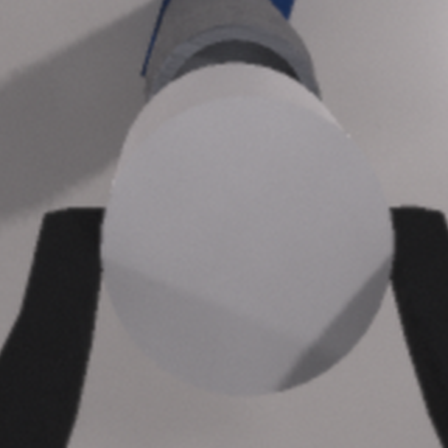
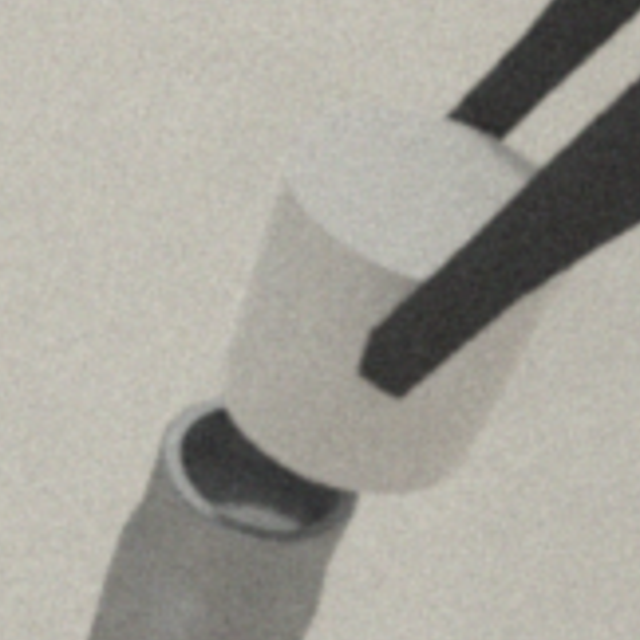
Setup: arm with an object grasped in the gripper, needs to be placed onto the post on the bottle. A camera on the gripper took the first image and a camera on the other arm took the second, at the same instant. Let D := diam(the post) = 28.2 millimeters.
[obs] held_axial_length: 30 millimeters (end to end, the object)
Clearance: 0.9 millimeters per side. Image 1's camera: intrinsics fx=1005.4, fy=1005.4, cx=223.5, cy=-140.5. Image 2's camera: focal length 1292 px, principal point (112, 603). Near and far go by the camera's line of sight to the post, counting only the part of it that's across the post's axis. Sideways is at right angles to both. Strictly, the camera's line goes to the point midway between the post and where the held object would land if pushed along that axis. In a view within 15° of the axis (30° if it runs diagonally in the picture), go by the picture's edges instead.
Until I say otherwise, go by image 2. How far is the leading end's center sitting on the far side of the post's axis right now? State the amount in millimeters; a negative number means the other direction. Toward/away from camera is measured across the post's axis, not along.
0
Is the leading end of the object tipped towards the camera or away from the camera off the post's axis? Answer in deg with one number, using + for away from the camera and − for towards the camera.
-0.7
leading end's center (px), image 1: (234, 180)
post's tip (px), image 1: (235, 111)
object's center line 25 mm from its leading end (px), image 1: (245, 231)
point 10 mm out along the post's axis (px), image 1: (238, 124)
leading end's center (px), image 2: (347, 398)
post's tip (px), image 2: (261, 465)
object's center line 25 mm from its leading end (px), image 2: (418, 231)
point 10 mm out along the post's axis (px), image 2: (283, 412)
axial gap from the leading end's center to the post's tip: 16 mm
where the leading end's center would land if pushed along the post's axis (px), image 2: (306, 486)
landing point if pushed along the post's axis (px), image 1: (230, 153)
